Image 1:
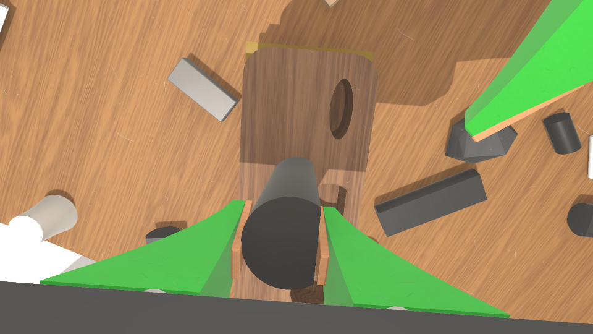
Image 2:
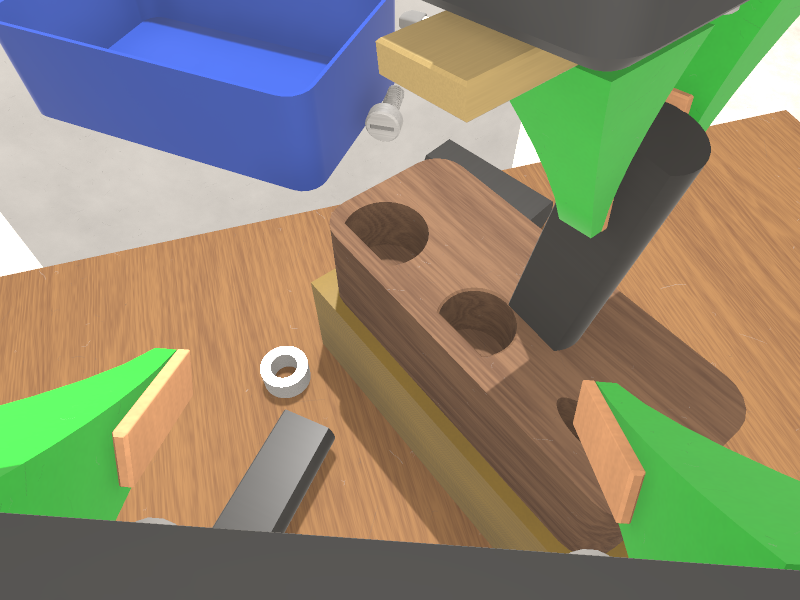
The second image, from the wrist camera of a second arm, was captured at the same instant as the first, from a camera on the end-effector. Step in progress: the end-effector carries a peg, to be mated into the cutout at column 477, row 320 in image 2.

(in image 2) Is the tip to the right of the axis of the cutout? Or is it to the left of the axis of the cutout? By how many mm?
right, 20.3 mm
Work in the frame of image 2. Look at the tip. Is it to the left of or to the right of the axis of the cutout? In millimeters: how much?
right, 20.3 mm
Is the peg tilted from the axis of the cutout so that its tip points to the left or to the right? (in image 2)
left
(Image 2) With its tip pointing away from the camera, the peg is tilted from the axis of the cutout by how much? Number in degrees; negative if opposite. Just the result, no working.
1
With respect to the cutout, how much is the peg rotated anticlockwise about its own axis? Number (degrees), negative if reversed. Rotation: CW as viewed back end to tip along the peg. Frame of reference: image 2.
0
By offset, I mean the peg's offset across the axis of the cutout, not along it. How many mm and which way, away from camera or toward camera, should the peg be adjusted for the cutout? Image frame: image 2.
7.8 mm toward the camera.
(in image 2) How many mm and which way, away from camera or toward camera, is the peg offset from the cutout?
7.8 mm away from the camera.
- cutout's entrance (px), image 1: (329, 209)
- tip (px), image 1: (296, 182)
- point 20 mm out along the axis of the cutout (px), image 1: (334, 226)
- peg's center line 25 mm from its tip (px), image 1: (294, 195)
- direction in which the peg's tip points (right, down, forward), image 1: [0.04, -0.16, 0.99]
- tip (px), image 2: (545, 316)
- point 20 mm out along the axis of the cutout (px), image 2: (484, 282)
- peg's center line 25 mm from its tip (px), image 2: (572, 270)
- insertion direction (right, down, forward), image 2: [0.00, 0.59, 0.81]
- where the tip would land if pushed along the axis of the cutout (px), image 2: (544, 318)
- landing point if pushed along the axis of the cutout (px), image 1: (296, 181)
